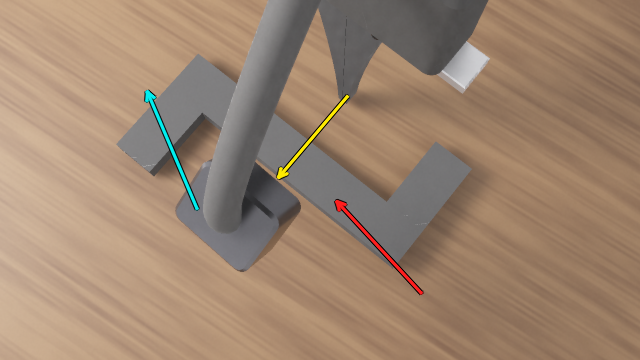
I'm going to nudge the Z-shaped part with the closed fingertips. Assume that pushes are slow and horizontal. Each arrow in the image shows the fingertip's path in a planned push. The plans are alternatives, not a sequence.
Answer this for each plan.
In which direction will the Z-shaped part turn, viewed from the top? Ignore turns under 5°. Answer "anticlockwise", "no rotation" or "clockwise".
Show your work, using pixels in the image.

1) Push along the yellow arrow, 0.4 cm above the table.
Center of mass: (293, 159)
Path: (347, 96) to (278, 177)
The line of the push goes through the center of mass.
That leaves almost no lever to turn it.
Answer: no rotation

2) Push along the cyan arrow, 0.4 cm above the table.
Center of mass: (293, 159)
Path: (197, 208) to (147, 91)
Looking along the push, its line passes 5.6 cm left of the center of mass.
Pushing on the left turns it clockwise.
Answer: clockwise
